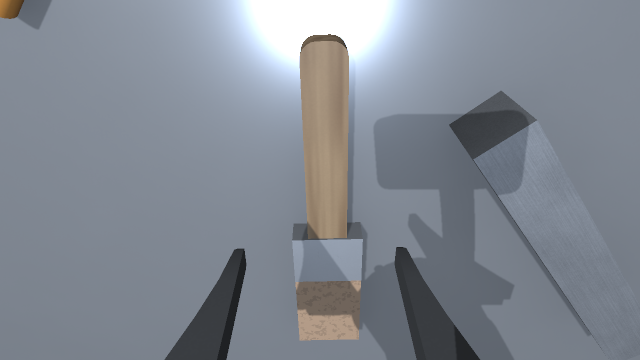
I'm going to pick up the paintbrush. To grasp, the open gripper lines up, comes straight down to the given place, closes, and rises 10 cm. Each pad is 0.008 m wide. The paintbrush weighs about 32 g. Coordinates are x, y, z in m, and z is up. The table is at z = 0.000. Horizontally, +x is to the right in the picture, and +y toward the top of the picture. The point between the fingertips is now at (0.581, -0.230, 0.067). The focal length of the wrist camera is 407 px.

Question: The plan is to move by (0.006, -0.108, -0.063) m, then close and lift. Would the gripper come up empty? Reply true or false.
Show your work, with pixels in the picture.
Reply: Open fingertips: (290, 328) and (369, 327)
Their height above the table: 0.004 m
Way in: clear.
The fingers overlap it by 0.008 m from their tips.
Width at the pads: 0.032 m
Once gripped, the pads press on it head-on.
Weight: about 32 g
Center of mass: (327, 231), 0.070 m horizontally from the middle of where it's gripped
The pads can hold that.
Answer: false
